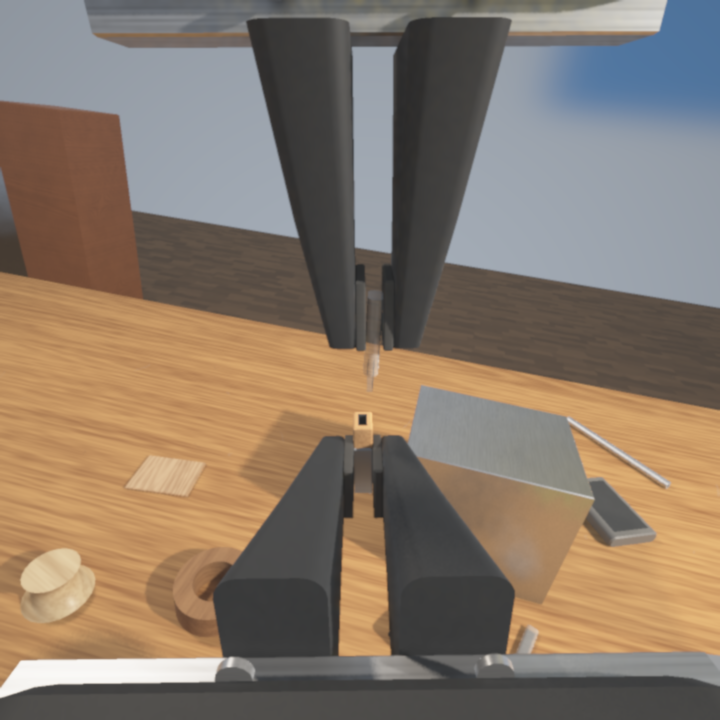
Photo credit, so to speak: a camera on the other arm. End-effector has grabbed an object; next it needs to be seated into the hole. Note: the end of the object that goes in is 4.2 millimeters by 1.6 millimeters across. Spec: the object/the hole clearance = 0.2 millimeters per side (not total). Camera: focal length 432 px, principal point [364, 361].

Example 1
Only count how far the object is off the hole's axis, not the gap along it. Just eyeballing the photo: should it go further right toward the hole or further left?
It should go further left.
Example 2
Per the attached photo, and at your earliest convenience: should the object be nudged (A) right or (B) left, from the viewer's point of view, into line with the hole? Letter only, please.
B
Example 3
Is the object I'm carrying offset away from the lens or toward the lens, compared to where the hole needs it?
It's offset away from the lens.
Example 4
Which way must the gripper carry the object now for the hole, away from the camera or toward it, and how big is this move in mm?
Toward the camera, 4 mm.
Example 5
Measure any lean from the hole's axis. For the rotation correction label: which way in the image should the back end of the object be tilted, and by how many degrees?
Left, 3°
